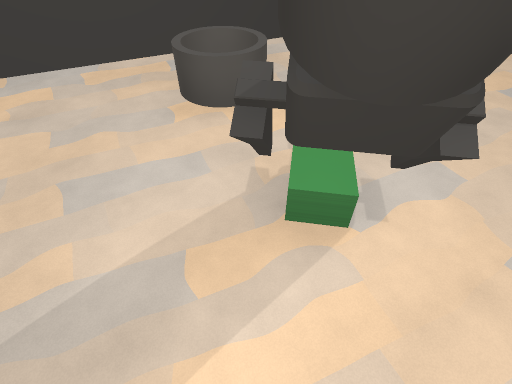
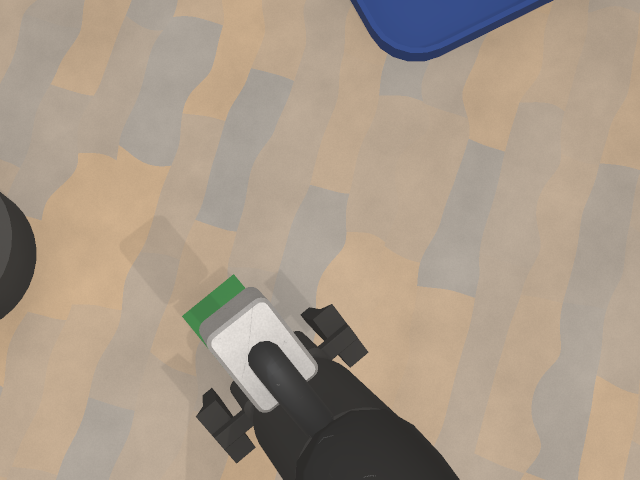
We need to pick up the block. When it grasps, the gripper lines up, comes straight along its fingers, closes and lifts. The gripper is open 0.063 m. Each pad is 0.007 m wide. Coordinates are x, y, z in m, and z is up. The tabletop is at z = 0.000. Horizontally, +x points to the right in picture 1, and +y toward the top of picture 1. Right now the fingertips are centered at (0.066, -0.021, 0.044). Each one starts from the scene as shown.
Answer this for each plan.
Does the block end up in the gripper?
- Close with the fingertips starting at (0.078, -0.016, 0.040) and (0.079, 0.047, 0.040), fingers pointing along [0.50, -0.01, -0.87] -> No
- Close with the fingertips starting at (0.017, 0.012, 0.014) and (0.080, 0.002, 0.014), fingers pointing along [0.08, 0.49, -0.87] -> No
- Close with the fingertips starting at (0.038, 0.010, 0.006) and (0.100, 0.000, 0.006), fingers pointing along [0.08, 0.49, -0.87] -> Yes
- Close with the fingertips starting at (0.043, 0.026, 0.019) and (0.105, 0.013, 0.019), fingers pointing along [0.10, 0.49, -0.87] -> Yes
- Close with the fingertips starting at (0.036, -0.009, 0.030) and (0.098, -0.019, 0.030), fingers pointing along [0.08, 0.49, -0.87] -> No
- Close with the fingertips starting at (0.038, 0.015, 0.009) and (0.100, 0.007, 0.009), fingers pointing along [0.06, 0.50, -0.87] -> Yes
